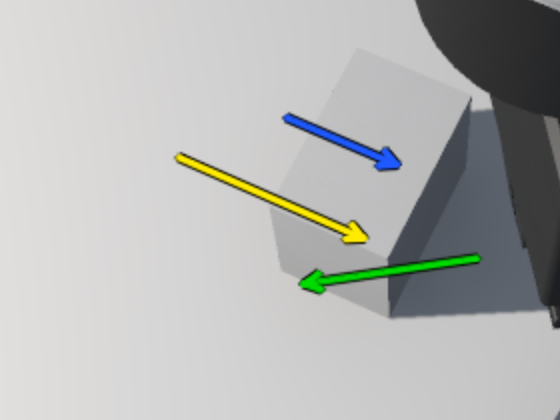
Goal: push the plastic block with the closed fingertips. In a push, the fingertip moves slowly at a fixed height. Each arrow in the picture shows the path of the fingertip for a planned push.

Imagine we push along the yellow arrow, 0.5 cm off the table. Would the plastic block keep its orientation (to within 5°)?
No.
